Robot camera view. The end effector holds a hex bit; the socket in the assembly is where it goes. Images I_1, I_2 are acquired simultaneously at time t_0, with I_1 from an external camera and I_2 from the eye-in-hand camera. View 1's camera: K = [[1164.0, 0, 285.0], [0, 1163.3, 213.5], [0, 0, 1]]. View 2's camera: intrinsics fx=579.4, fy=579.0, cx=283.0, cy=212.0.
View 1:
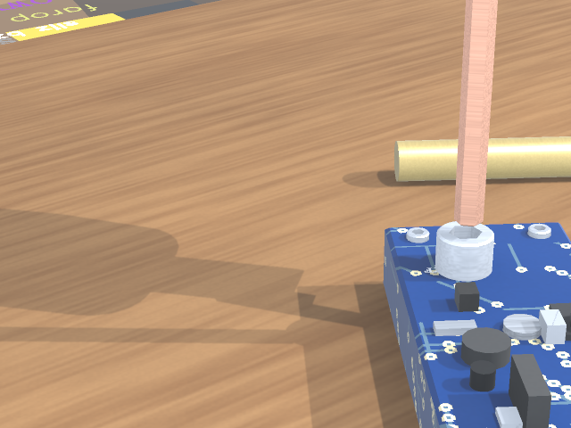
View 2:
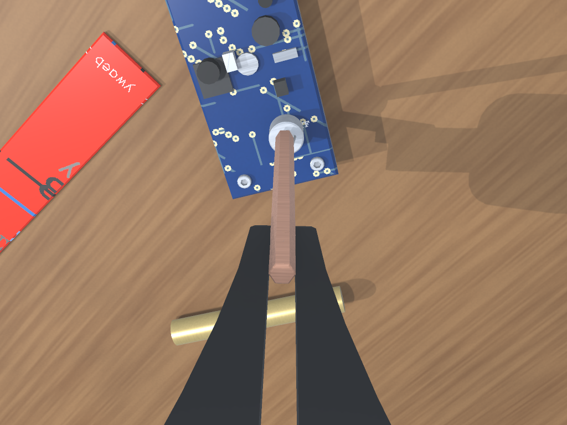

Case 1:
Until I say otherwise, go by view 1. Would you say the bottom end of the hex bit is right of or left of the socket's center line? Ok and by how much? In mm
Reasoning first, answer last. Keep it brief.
Tip at [468, 221], socket at [465, 232]
Gap along the axis ≈ 2.8 mm
Pushed straight in, it lands at [467, 236]
Its miss has a component of 2.2 px right
Scale that way ≈ 5.83 px/mm
Offset = 2.2 / 5.83 = 0.4 mm
Final answer: 0.4 mm right

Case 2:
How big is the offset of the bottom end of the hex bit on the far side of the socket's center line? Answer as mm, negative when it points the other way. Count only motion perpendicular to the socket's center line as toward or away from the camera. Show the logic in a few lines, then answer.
View 1: tip at [468, 221], socket at [465, 232]
View 2: tip at [284, 137], socket at [286, 138]
Let g be the gap along the axis, d the offset away from view 1's camera, and s the offset to the right in view 1
s ≈ 0.4 mm
In view 1 it looks 1.8 mm out along the axis: 0.9 g + 0.44 d = 1.8
In view 2 it looks -0.5 mm out along the axis: 0.35 g + 0.94 d + 0.06 s = -0.5
Solving: g = 2.8 mm, d = -1.6 mm
Final answer: -1.6

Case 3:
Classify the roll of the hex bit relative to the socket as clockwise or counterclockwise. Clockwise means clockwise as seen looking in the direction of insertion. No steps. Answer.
Clockwise

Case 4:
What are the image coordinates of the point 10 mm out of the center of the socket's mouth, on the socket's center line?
[468, 179]

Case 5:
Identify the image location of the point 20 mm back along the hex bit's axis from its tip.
[475, 111]

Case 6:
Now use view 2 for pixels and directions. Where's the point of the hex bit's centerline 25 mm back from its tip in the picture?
[283, 176]

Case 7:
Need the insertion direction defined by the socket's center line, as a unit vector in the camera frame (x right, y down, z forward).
[0.01, -0.46, 0.89]

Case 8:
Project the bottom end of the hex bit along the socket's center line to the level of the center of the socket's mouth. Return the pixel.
[284, 133]
